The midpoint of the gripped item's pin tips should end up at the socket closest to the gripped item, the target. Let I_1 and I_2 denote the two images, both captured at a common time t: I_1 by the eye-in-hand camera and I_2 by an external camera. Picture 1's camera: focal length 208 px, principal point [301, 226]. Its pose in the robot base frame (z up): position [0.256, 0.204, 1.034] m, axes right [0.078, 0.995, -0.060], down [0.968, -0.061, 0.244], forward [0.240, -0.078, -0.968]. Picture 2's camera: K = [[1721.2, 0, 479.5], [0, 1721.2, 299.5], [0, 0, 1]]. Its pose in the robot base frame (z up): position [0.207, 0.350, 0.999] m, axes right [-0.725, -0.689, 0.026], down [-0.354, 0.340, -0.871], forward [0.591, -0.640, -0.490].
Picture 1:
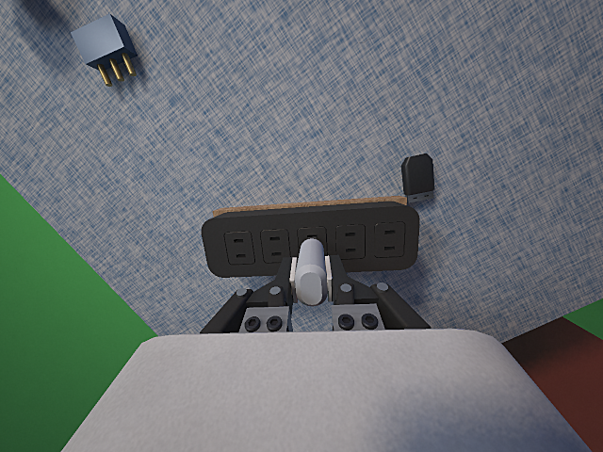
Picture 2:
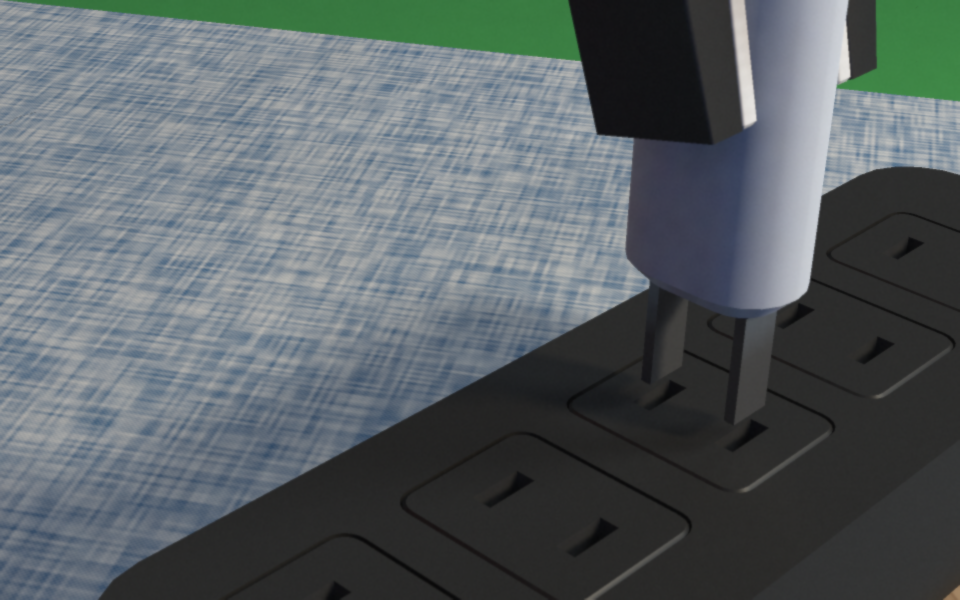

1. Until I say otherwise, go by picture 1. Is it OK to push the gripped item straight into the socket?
Yes. It's lined up and straight, so slide it straight in.
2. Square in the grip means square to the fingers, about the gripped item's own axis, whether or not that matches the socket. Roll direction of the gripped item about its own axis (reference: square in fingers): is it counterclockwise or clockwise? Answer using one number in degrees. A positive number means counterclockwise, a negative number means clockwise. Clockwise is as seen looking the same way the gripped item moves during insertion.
0
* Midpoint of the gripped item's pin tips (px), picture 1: [312, 245]
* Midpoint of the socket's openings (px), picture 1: [312, 244]
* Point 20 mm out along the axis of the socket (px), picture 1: [312, 254]
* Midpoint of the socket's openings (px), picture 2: [700, 414]
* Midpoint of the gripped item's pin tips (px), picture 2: [701, 395]
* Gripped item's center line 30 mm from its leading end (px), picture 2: [725, 173]
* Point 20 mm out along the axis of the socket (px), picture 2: [715, 272]
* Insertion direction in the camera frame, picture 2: [-0.03, 0.87, 0.49]
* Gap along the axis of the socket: 3 mm
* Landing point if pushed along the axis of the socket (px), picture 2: [699, 414]
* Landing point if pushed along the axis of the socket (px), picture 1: [312, 244]
